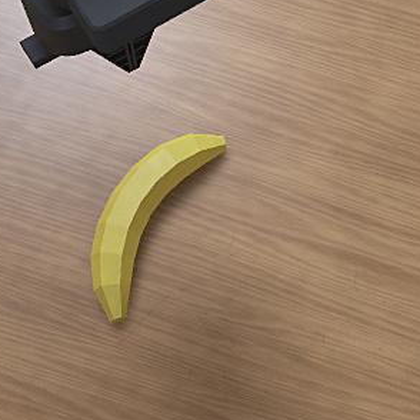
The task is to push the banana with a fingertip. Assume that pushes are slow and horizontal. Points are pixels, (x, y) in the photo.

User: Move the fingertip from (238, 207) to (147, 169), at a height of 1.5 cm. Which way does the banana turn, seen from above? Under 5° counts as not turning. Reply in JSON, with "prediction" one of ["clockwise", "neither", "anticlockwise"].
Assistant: {"prediction": "anticlockwise"}
